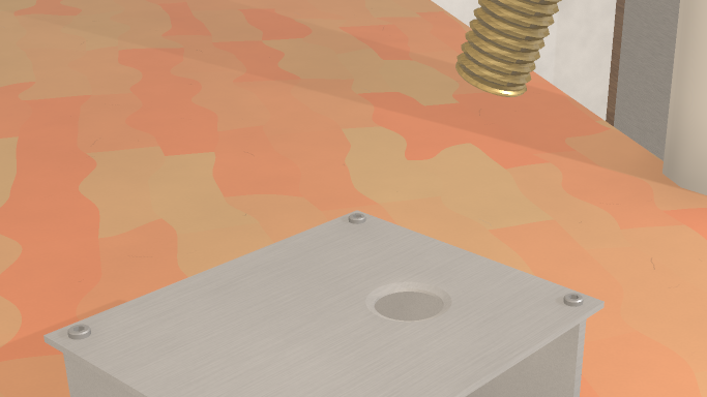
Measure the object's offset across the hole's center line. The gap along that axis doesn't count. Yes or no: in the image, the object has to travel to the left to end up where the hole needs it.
Yes
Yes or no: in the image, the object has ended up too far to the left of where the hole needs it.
No
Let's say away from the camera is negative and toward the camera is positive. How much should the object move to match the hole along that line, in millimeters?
-13 mm
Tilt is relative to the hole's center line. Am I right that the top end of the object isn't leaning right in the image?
No
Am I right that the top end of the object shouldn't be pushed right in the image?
Yes
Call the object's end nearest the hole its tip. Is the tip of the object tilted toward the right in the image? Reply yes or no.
no
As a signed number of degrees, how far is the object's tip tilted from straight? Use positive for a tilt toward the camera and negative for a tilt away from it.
-6°
